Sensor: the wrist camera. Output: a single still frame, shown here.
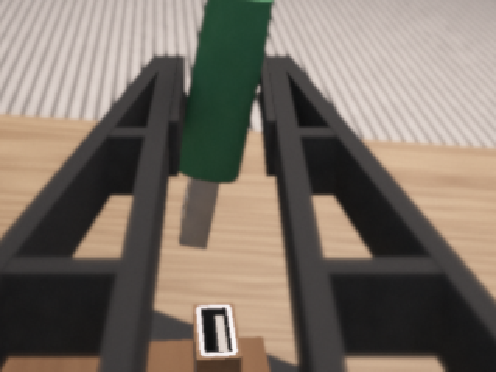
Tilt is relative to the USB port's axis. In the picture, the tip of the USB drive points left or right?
left

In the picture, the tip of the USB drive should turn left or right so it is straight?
right

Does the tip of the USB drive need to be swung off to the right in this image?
Yes.

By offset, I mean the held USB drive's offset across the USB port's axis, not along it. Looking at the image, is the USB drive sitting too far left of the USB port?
Yes

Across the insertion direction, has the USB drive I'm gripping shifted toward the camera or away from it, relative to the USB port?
It has shifted toward the camera.

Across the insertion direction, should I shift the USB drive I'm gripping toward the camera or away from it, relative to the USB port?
I should shift it away from the camera.

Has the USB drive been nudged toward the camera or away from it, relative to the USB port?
Toward it

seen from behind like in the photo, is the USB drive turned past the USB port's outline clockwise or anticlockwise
clockwise

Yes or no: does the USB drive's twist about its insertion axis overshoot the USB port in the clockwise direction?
Yes

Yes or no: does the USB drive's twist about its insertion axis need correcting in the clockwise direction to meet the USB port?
No

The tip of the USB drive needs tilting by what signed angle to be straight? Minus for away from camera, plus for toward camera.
-3.2°

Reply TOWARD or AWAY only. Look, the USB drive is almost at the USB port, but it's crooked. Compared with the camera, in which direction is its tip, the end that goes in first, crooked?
TOWARD

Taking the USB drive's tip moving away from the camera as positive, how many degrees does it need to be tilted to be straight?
3.2°
